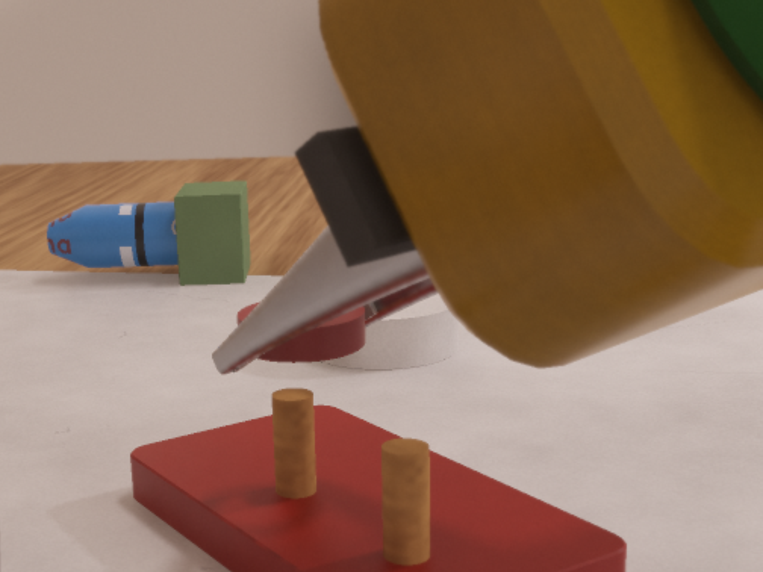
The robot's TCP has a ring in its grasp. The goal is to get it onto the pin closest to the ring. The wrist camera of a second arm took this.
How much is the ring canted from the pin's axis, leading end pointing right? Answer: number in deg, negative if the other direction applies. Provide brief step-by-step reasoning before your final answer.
Leading end at (301, 344)
10 mm back along its center line: (300, 293)
If it were straight, that would be at (300, 293)
The difference has a component of 0.1 px left
At about 5.35 px/mm, that's 0.1 / 5.35 = 0.0 mm
Its rear end leans asin(0.0 / 10) = 0° that way
=> 0

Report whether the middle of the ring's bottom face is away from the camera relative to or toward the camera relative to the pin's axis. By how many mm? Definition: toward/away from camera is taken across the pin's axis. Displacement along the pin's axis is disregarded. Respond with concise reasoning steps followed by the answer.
Leading end at (301, 344), pin at (292, 394)
Gap along the axis ≈ 10.8 mm
Pushed straight on, it lands at (303, 398)
Its miss has a component of 4.8 px toward the camera
Scale that way ≈ 1.62 px/mm
Offset = 4.8 / 1.62 = 3.0 mm
=> 3.0 mm toward

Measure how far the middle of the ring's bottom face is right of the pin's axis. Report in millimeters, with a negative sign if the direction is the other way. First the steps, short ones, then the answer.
Leading end at (301, 344), pin at (292, 394)
Gap along the axis ≈ 10.8 mm
Pushed straight on, it lands at (303, 398)
Its miss has a component of 11.4 px right
Scale that way ≈ 5.19 px/mm
Offset = 11.4 / 5.19 = 2.2 mm
=> +2.2

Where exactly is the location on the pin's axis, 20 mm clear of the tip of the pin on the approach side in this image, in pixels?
(288, 294)
